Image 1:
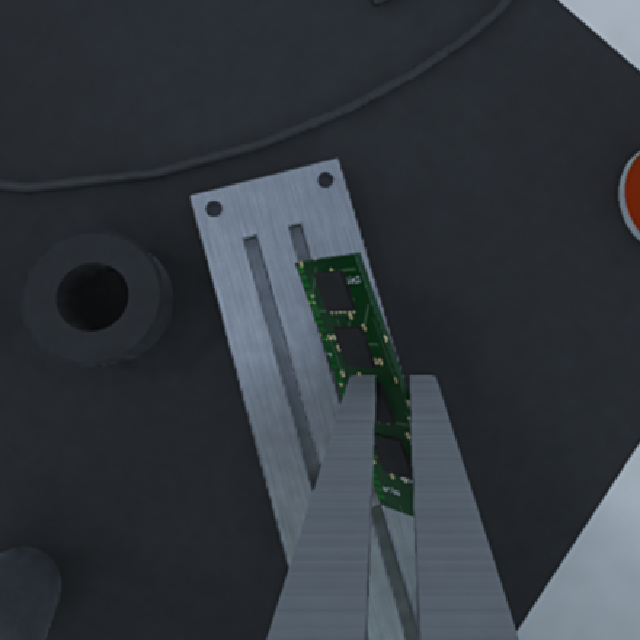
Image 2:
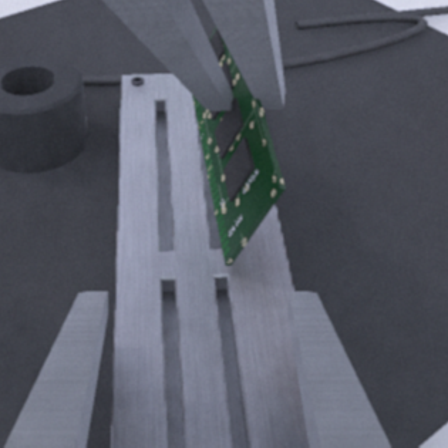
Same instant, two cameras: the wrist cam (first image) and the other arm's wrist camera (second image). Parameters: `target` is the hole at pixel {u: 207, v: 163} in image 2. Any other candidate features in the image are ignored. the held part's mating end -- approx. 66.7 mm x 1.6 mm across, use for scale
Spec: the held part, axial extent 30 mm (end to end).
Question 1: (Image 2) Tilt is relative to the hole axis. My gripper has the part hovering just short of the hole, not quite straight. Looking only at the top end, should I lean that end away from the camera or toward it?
Away from the camera.

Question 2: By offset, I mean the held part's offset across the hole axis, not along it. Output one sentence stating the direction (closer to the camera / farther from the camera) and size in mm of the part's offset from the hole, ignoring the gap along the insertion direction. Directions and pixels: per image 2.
The part is 9.8 mm closer to the camera.

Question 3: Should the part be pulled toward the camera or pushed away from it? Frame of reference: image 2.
pushed

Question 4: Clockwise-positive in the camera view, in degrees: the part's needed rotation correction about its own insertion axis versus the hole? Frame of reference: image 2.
6°

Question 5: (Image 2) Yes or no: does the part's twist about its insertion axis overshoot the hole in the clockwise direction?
No

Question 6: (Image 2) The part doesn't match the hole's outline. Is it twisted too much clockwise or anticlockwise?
anticlockwise

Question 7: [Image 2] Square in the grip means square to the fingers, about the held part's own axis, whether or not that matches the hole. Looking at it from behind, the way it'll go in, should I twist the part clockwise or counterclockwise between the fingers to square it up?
clockwise

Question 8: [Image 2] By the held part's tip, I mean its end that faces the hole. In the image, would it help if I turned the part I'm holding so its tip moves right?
Yes

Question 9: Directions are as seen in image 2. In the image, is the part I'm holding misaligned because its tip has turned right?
No
